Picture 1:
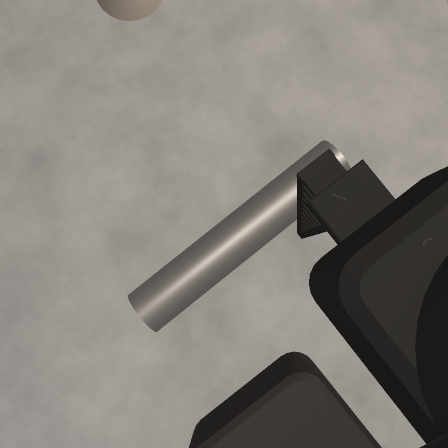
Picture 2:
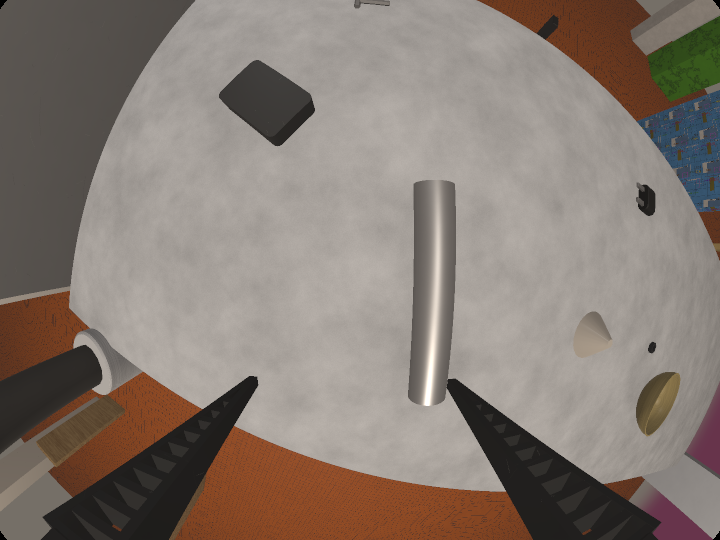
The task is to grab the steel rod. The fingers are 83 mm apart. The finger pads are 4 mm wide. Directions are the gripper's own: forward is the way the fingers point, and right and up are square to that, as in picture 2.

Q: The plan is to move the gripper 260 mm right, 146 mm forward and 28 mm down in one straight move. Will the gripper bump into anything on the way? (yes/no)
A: yes

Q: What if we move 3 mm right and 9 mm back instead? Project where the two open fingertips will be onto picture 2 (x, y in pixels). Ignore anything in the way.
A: [257, 391] and [459, 392]

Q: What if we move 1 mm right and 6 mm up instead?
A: [258, 368] and [450, 371]
